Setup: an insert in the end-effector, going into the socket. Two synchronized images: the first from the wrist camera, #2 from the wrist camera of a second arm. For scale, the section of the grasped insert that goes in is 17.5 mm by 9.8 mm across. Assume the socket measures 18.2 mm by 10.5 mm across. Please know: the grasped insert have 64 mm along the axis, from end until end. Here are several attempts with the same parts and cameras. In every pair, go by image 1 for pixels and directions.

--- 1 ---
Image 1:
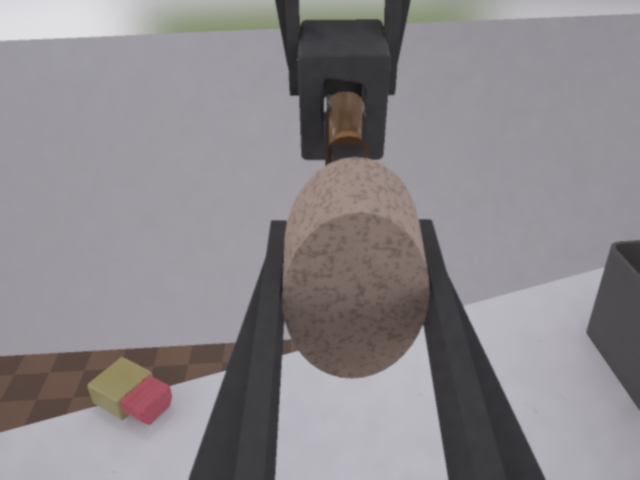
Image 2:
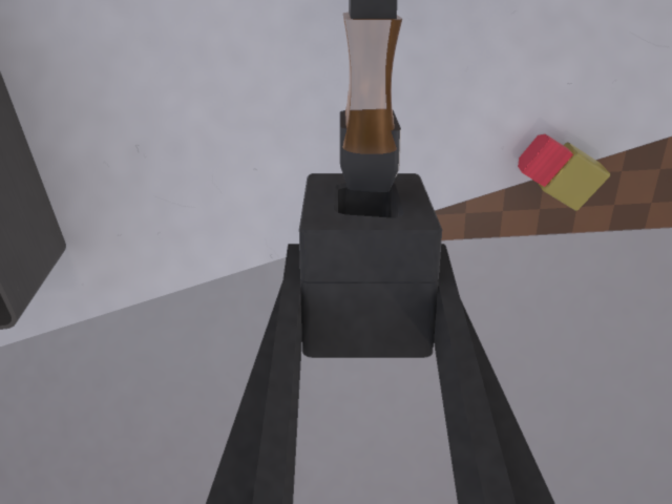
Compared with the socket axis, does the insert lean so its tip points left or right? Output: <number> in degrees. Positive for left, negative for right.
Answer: 0

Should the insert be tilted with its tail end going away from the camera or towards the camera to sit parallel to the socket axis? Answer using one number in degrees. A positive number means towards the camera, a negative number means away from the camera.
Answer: 0

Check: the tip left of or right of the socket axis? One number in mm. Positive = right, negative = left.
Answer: 0.0

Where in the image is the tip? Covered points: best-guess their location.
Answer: (343, 117)

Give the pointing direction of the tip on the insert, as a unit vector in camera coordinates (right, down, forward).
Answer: [0.00, -0.65, 0.76]

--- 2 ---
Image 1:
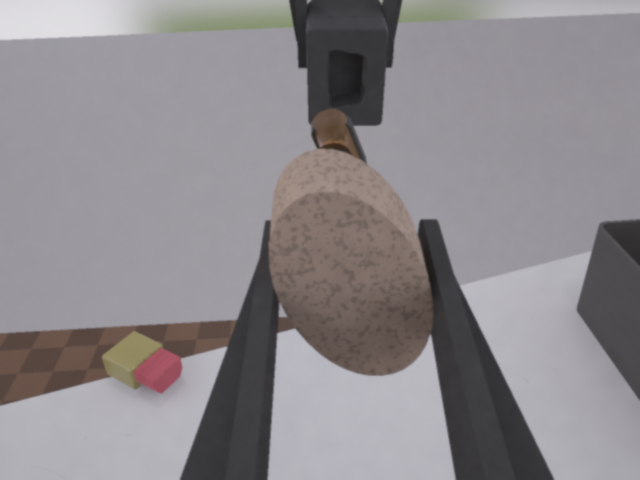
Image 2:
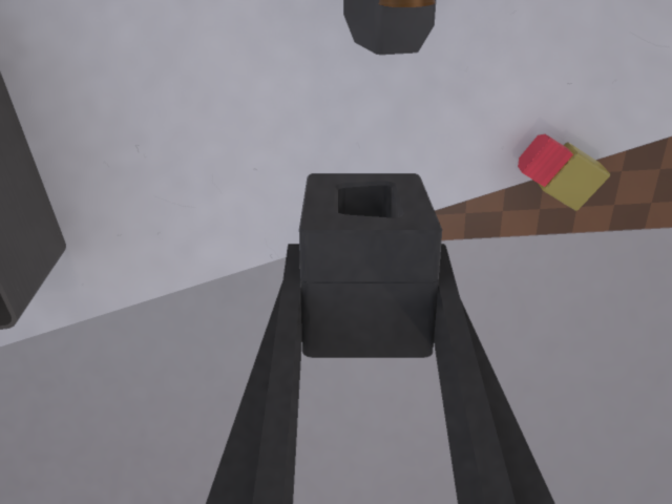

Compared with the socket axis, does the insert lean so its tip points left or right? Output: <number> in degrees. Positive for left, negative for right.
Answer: 1

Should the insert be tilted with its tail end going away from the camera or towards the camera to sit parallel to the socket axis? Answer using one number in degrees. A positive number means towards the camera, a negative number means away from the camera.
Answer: -7

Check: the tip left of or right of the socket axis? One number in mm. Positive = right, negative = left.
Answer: -2.7

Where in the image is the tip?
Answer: (339, 137)

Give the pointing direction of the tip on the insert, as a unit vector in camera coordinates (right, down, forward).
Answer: [-0.01, -0.54, 0.84]

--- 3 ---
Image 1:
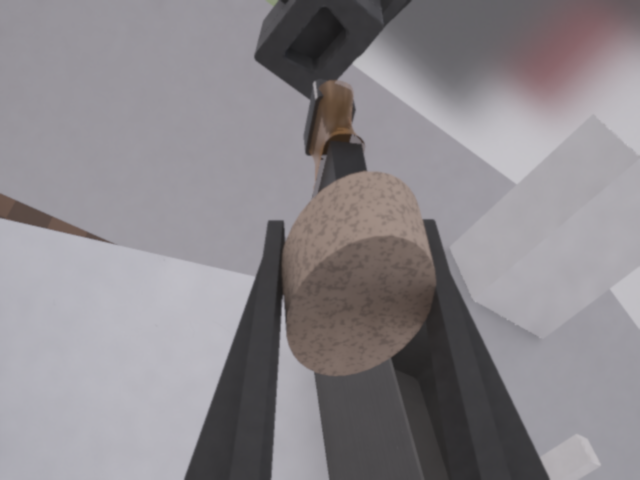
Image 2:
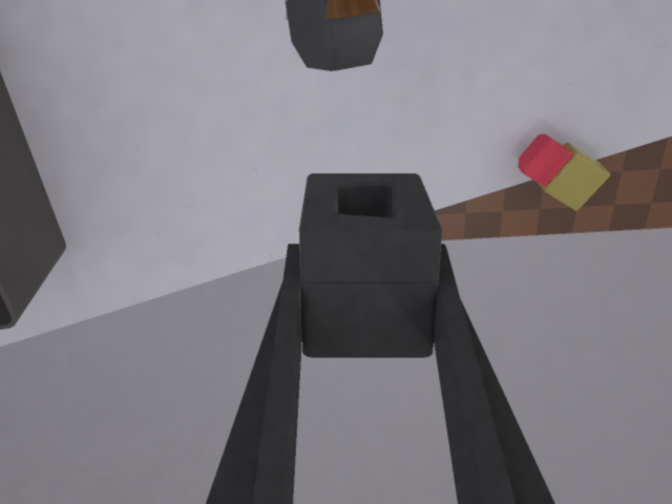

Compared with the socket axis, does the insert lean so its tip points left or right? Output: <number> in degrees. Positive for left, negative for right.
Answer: 6

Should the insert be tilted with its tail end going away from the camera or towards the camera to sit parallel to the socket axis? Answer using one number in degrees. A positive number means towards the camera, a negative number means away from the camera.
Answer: 4

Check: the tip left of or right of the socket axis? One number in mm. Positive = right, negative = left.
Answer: 3.2

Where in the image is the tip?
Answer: (326, 102)

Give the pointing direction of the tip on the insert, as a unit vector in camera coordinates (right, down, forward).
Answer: [-0.08, -0.73, 0.68]
